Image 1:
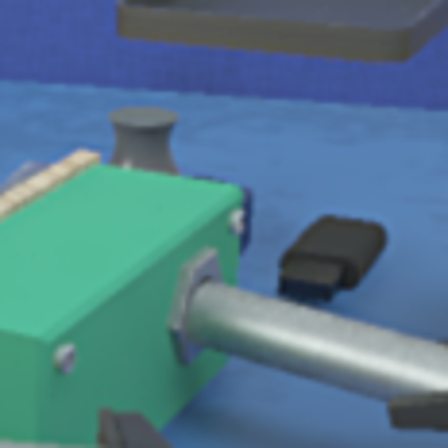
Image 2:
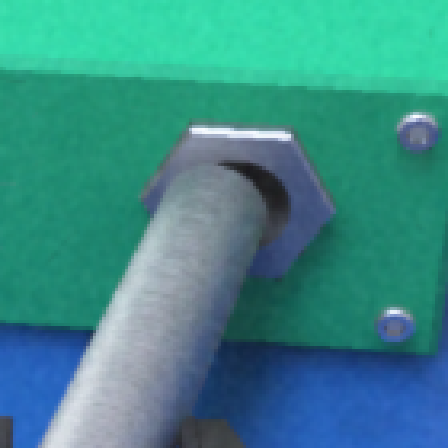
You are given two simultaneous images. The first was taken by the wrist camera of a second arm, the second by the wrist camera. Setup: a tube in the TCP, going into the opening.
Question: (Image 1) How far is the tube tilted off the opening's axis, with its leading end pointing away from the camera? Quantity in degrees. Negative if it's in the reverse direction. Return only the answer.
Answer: 8
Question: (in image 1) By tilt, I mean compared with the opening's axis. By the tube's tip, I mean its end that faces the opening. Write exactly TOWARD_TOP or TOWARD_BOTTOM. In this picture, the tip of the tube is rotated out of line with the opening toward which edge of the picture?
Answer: TOWARD_TOP
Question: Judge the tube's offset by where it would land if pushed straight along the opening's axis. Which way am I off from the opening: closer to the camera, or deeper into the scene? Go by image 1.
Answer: Closer to the camera.
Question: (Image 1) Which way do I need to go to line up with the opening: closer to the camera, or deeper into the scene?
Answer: Deeper into the scene.
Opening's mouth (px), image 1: (202, 307)
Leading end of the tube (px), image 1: (203, 313)
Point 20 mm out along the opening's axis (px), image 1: (311, 329)
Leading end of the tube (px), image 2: (215, 210)
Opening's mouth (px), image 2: (236, 207)
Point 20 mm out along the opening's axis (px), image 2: (225, 309)
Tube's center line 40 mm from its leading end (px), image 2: (115, 432)
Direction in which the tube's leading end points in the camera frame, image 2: [0.28, -0.55, 0.78]
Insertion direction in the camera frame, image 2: [0.13, -0.56, 0.82]
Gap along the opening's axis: 1 mm
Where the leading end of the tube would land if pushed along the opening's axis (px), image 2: (215, 205)
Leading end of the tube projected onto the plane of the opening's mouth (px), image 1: (197, 312)
